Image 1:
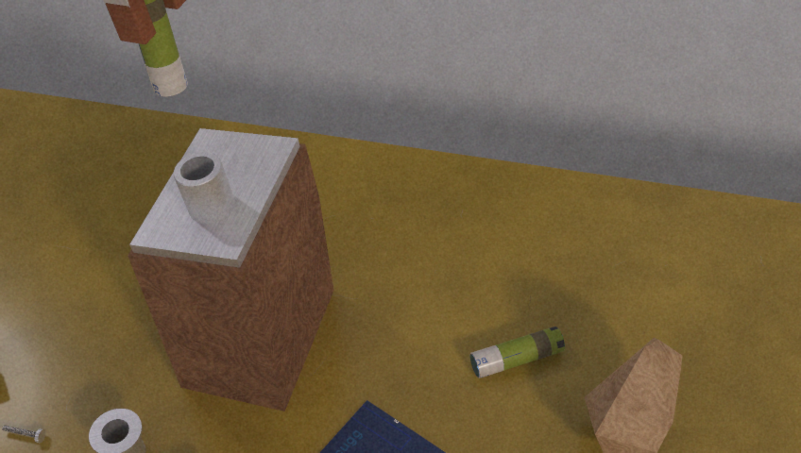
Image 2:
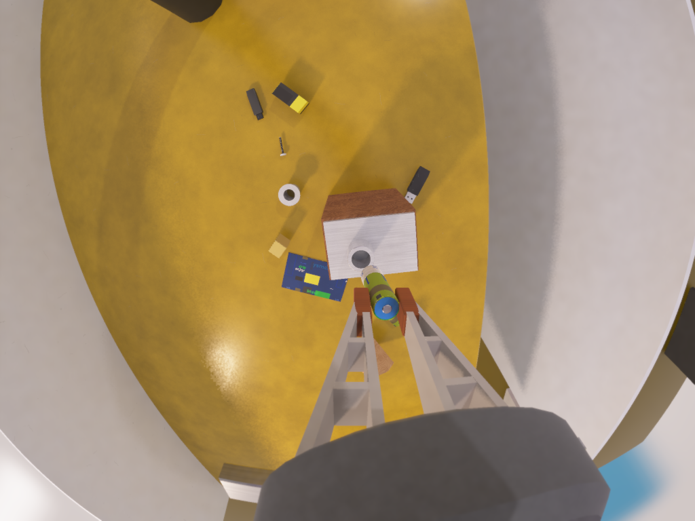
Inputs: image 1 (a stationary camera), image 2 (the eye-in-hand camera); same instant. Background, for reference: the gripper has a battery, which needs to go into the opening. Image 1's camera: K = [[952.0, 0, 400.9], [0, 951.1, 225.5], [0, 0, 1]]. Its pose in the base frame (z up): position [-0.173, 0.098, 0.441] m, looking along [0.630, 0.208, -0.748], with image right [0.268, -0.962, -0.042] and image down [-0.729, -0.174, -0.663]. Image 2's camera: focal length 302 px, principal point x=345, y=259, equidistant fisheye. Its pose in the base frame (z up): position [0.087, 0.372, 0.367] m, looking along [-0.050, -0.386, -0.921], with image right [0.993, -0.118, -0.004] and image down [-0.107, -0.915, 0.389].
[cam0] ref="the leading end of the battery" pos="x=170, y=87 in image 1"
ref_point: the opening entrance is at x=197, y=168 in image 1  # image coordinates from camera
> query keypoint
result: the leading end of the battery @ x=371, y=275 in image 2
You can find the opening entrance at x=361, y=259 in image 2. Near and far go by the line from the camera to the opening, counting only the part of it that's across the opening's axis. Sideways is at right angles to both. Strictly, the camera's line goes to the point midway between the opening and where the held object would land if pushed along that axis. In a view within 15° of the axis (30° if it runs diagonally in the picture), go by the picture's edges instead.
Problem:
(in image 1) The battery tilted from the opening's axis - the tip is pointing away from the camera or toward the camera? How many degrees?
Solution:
4.5 degrees toward

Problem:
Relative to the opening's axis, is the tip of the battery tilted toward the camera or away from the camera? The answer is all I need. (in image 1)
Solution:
toward

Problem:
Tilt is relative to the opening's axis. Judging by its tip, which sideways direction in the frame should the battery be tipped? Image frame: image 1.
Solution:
Right

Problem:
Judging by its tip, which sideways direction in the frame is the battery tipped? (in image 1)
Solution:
Left

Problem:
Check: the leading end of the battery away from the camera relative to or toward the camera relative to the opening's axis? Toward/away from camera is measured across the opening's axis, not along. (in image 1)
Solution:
away

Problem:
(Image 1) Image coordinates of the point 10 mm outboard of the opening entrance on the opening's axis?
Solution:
x=190, y=151

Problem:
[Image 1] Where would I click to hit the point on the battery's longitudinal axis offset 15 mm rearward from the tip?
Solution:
x=161, y=56

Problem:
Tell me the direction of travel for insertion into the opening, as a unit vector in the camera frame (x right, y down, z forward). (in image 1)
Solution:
[0.12, 0.67, 0.73]

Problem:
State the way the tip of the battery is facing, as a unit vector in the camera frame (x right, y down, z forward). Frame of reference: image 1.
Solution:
[0.10, 0.74, 0.66]

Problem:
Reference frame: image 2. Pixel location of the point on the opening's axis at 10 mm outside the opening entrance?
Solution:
x=361, y=263

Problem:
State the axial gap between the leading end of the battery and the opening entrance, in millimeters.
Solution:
41.3

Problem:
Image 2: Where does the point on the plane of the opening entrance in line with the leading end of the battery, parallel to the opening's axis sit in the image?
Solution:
x=367, y=256

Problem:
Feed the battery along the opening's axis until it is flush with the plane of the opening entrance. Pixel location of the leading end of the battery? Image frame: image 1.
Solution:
x=198, y=159

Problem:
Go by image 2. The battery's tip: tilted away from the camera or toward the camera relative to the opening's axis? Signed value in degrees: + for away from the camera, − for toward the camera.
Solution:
0.0
